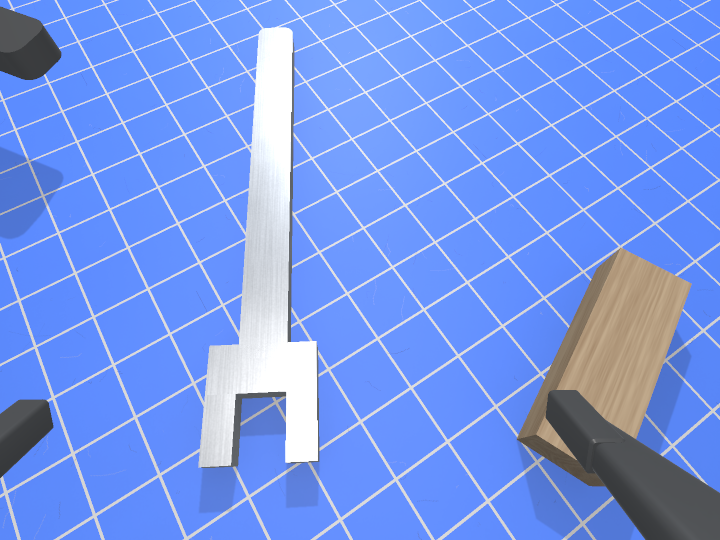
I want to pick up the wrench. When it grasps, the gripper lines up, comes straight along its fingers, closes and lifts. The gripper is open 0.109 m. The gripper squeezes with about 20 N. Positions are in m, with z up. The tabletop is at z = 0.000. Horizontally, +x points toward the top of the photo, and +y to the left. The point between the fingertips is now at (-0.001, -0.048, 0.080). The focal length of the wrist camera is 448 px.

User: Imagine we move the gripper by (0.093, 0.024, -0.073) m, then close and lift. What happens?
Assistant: It's held firmly, and lifts cleanly.
